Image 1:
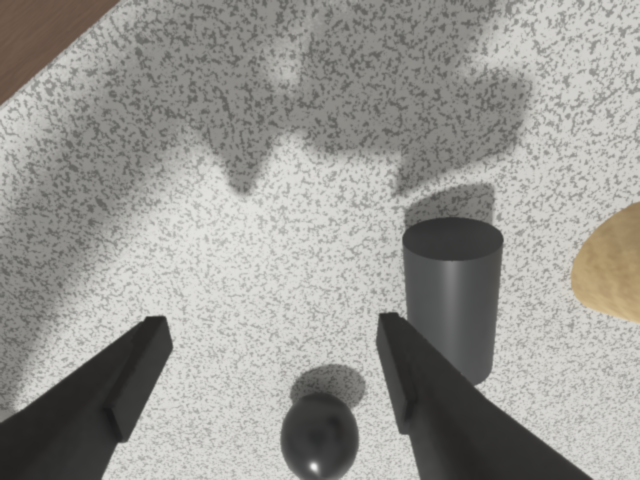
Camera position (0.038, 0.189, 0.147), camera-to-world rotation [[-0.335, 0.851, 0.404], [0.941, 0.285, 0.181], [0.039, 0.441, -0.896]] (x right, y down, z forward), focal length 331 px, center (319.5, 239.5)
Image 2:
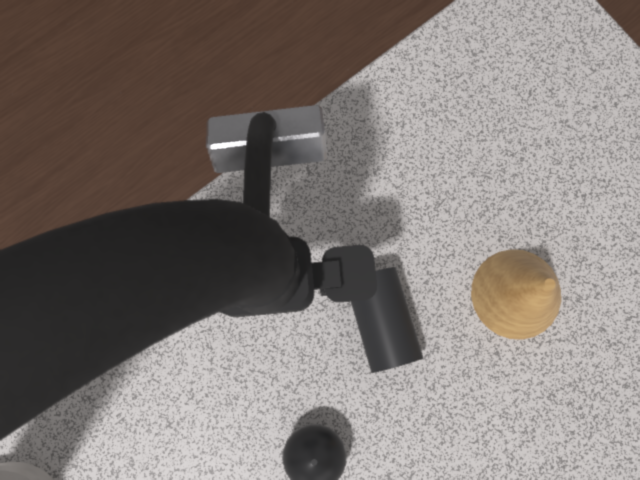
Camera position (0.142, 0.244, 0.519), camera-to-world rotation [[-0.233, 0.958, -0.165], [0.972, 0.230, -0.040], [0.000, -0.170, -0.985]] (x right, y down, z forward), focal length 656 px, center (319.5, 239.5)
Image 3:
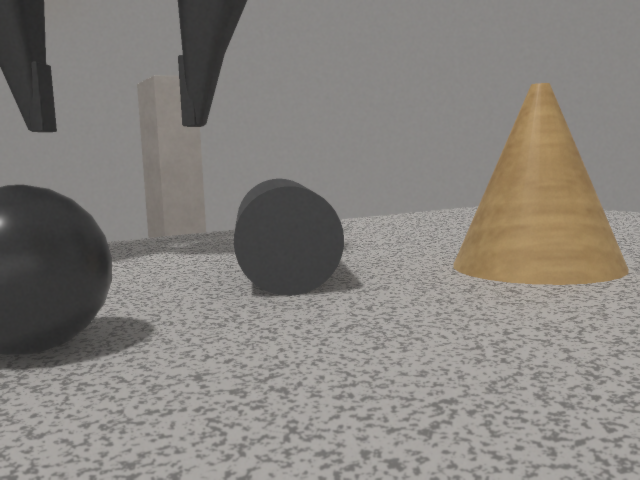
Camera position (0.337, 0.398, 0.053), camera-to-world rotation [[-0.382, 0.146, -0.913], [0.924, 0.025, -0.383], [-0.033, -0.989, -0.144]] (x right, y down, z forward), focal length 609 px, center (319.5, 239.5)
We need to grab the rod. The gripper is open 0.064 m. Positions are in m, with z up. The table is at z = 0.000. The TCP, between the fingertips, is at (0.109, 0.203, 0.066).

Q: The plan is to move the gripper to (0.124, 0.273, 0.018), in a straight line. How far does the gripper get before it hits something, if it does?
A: About 0.048 m

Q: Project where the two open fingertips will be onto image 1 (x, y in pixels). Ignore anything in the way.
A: (346, 320) and (473, 318)

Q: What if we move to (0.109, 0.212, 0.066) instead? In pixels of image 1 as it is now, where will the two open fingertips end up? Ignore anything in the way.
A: (201, 338) and (403, 335)

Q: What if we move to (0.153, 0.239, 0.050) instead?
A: (256, 401) and (404, 398)
